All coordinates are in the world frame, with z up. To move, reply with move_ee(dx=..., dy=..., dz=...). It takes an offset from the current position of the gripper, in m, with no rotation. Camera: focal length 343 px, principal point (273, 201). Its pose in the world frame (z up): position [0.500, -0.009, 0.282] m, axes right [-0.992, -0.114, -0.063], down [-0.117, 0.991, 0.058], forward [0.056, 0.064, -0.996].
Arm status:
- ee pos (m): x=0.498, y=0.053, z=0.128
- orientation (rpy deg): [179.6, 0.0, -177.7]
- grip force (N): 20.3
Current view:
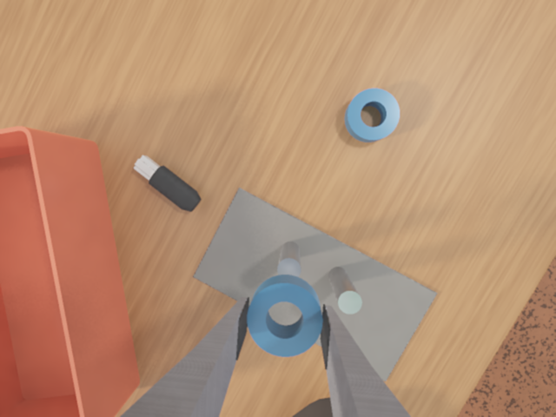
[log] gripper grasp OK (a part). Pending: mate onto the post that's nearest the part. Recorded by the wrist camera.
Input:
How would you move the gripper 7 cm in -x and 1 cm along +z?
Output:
move_ee(dx=-0.070, dy=0.000, dz=0.010)
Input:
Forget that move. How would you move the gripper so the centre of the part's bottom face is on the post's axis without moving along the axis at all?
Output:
move_ee(dx=0.000, dy=-0.013, dz=0.000)
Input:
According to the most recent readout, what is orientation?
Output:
[179.6, 0.0, -177.7]
